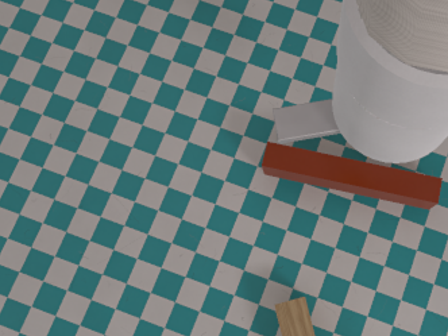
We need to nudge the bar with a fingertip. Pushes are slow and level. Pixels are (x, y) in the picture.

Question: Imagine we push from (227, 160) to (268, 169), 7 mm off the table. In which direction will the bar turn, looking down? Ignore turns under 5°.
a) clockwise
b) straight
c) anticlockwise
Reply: b
